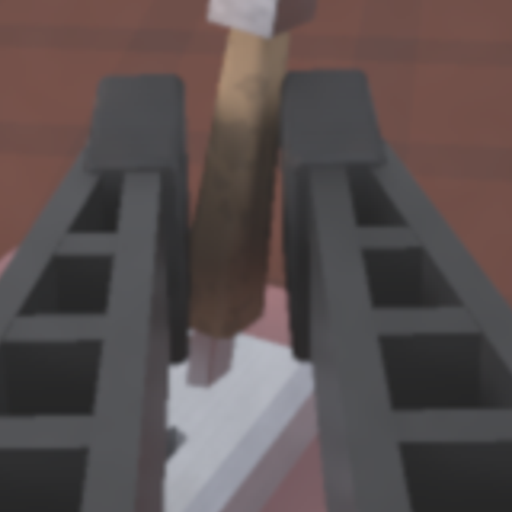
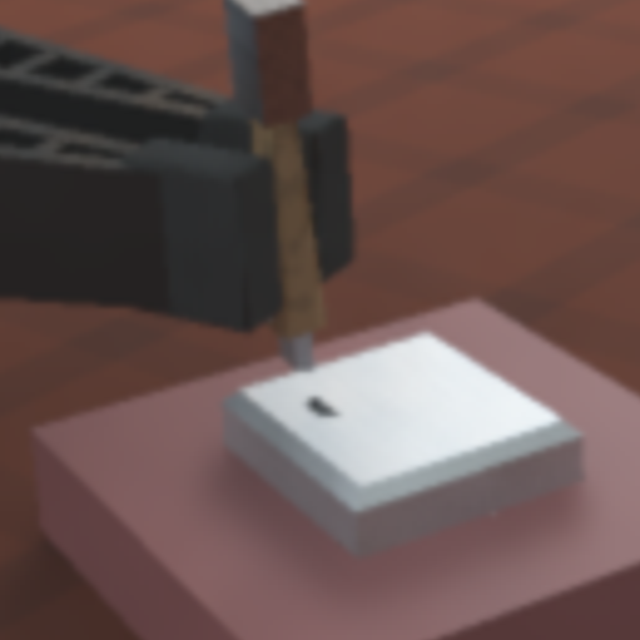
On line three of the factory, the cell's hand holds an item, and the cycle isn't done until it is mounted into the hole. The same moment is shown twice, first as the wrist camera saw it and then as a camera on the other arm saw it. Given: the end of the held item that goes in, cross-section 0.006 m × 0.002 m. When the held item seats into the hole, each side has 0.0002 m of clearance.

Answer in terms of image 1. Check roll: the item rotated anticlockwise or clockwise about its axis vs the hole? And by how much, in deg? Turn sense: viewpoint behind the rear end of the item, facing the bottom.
2° clockwise

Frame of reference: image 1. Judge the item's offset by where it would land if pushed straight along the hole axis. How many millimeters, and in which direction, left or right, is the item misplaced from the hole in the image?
4.4 mm, right

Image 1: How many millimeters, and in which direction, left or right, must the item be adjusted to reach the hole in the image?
4.4 mm, left

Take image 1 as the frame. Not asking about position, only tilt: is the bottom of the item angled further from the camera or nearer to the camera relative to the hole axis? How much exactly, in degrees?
4° nearer
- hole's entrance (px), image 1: (165, 448)
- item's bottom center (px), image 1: (210, 375)
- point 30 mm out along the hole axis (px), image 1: (149, 155)
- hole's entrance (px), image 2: (320, 408)
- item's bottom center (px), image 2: (295, 361)
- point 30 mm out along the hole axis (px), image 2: (305, 169)
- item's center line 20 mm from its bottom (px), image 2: (282, 213)
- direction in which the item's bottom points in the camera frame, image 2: [0.06, 0.89, 0.46]
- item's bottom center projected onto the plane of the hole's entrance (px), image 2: (299, 423)
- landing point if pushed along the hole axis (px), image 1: (213, 448)
